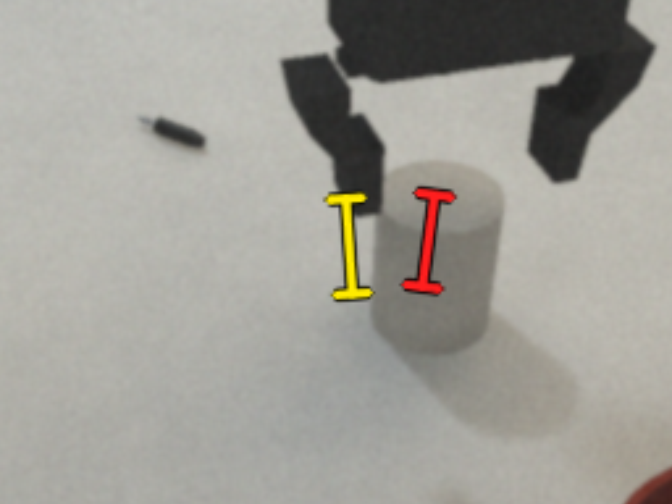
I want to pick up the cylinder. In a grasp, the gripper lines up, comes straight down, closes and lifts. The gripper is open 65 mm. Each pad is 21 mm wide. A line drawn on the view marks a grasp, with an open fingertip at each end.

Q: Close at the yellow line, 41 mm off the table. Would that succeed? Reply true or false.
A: false
